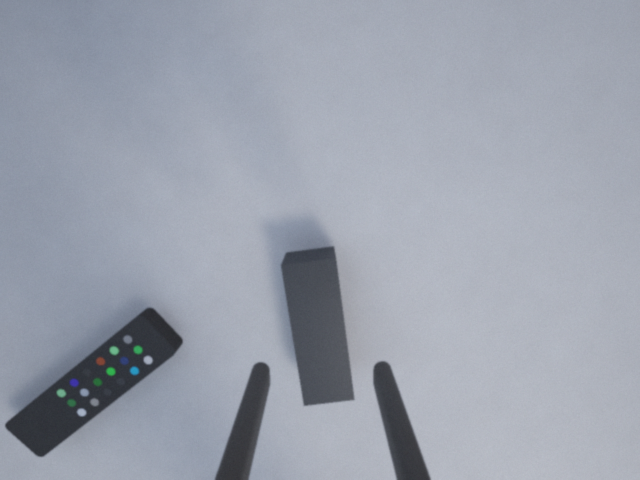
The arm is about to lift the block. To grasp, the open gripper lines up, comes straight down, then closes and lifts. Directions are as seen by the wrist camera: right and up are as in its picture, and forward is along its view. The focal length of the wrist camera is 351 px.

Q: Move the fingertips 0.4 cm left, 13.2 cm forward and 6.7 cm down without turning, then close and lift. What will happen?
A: It slips out as the fingers close.

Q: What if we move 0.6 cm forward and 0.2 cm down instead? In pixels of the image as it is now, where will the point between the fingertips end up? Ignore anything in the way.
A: [321, 374]

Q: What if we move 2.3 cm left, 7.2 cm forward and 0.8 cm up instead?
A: [287, 323]

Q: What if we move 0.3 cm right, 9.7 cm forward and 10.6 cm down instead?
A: [325, 464]

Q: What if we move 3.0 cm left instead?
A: [258, 374]

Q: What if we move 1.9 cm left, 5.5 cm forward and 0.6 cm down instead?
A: [291, 351]

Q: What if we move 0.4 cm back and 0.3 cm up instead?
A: [321, 370]

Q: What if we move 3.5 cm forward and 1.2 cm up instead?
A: [321, 331]
